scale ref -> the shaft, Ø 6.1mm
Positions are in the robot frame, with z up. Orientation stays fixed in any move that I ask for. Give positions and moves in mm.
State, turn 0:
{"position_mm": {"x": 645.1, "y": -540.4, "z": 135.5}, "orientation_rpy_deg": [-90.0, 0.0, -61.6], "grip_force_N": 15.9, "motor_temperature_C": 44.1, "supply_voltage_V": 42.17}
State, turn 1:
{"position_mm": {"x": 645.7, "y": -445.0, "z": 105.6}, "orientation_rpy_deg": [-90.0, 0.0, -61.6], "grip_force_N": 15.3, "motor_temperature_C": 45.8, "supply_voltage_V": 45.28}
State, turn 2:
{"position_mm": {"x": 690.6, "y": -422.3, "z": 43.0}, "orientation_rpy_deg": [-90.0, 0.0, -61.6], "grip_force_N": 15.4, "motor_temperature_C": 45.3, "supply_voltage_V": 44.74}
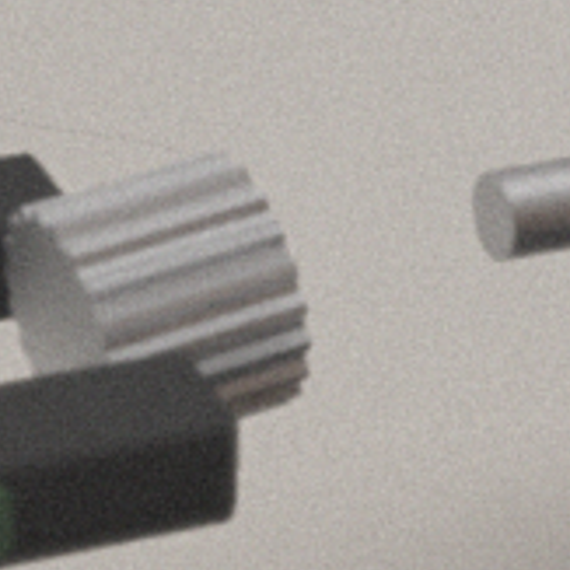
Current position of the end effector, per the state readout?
{"x": 690.6, "y": -422.3, "z": 43.0}

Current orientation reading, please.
[-90.0, 0.0, -61.6]
